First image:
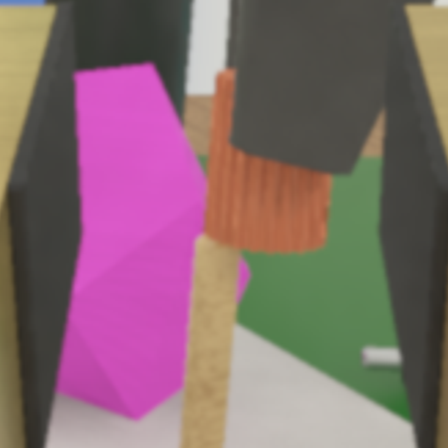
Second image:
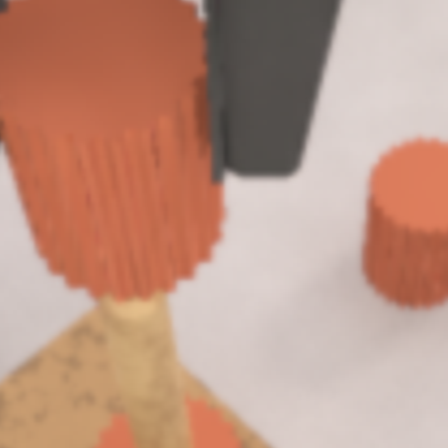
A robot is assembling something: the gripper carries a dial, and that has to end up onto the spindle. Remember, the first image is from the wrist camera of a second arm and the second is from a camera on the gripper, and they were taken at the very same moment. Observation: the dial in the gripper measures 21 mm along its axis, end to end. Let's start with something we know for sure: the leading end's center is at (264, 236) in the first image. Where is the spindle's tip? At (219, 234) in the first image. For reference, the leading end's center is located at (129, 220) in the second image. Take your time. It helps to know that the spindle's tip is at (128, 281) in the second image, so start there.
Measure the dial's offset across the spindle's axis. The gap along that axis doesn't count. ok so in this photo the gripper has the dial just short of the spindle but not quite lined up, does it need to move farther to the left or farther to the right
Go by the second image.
farther to the left

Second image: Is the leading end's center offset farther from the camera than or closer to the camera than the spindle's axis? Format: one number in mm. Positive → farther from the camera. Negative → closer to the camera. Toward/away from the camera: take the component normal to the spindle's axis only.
+6
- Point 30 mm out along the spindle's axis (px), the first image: (237, 10)
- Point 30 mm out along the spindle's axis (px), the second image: (73, 28)
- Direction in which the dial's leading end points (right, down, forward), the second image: [0.02, 0.48, 0.88]
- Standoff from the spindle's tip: 0 mm
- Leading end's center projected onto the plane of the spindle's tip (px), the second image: (129, 221)
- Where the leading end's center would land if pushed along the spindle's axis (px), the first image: (263, 237)
